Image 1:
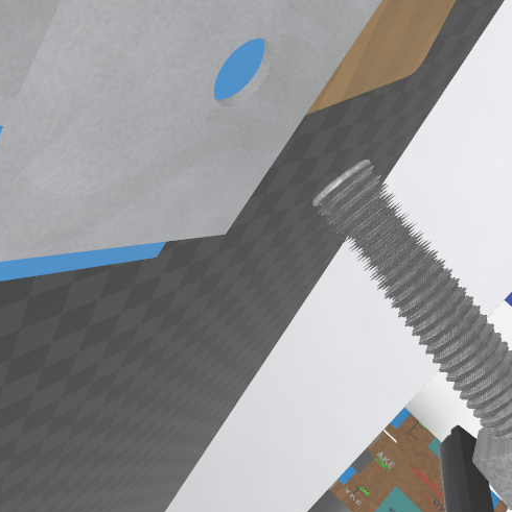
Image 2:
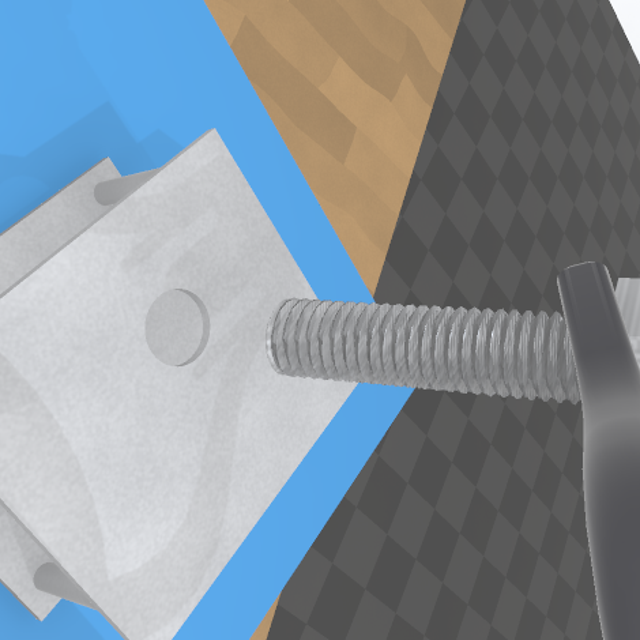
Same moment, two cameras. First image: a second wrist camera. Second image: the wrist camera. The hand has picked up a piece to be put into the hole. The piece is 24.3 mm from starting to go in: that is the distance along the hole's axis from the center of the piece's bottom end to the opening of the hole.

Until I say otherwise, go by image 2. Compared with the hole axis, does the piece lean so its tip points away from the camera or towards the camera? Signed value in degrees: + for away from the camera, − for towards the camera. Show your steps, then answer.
If it were straight, the piece would be seen about 42° from end-on
It's seen about 58° from end-on
Its tail end leans 58 - 42 = 16° away from the camera, so its tip points towards the camera
Answer: -16
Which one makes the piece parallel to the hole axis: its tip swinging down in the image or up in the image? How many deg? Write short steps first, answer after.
Tip at [285, 336]
30 mm back along its center line: [472, 350]
If it were straight, that would be at [443, 333]
The difference has a component of 19.4 px down in the image
At about 7.57 px/mm, that's 19.4 / 7.57 = 2.6 mm
Its tail end leans asin(2.6 / 30) = 5° that way, so its tip points up in the image
Answer: 5° down
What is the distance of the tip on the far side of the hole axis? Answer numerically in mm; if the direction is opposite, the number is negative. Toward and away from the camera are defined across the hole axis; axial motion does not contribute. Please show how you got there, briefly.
Image 2: tip at [285, 336], hole at [178, 327]
Image 1: tip at [339, 180], hole at [244, 73]
Let g be the gap along the axis, d the offset away from image 2's camera, and s the offset downward in image 2
s ≈ 1.9 mm
In image 2 it looks 15.6 mm out along the axis: 0.58 g + 0.81 d - 0.01 s = 15.6
In image 1 it looks 21.5 mm out along the axis: 0.87 g + 0.45 d - 0.22 s = 21.5
Solving: g = 24.2 mm, d = 2.0 mm
Answer: 2.0
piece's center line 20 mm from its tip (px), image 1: [414, 278]
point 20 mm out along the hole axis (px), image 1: [329, 150]
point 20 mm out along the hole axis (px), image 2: [257, 324]
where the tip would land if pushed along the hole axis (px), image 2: [188, 338]
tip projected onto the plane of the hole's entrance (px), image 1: [236, 87]
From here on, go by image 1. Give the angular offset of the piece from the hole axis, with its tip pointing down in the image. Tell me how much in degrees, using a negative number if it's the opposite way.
-11
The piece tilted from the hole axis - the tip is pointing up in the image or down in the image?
up
